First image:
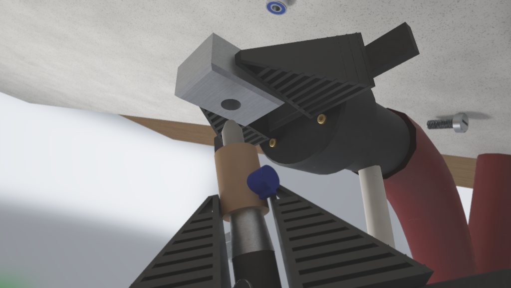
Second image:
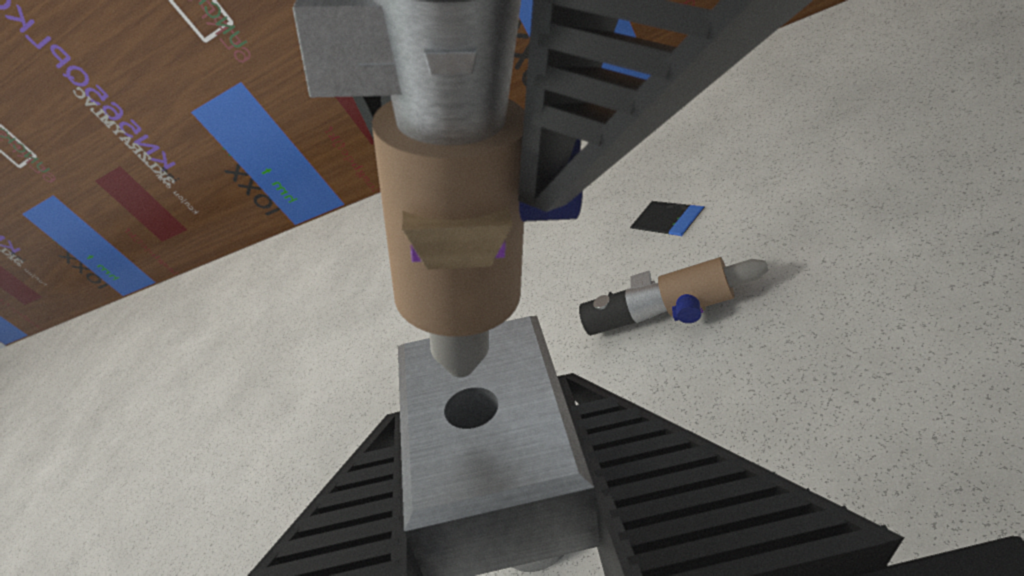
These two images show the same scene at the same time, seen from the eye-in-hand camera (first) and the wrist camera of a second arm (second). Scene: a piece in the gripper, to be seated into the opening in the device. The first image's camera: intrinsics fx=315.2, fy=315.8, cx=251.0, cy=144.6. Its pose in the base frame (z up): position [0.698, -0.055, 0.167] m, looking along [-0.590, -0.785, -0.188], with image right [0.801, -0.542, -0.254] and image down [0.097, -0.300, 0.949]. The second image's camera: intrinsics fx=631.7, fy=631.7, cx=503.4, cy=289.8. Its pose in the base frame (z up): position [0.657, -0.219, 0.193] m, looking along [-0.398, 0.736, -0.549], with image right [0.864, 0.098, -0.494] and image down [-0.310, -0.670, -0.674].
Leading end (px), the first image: [230, 122]
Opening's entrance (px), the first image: [230, 104]
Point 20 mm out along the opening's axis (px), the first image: [229, 144]
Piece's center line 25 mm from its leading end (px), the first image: [239, 174]
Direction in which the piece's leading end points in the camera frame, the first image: [-0.17, -0.86, 0.49]
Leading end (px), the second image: [460, 367]
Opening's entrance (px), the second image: [471, 407]
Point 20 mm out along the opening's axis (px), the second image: [447, 314]
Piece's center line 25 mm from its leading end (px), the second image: [455, 238]
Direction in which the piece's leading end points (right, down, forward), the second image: [-0.02, 0.76, 0.65]
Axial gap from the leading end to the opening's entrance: 9 mm
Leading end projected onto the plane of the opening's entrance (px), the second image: [471, 407]
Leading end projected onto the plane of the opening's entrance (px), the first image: [230, 104]

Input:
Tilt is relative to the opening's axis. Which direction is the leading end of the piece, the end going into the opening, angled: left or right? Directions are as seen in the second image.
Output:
left

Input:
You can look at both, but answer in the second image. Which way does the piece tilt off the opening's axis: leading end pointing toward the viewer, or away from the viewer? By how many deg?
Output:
6° away

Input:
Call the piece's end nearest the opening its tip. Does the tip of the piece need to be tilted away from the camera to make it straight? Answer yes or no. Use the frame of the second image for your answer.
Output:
no
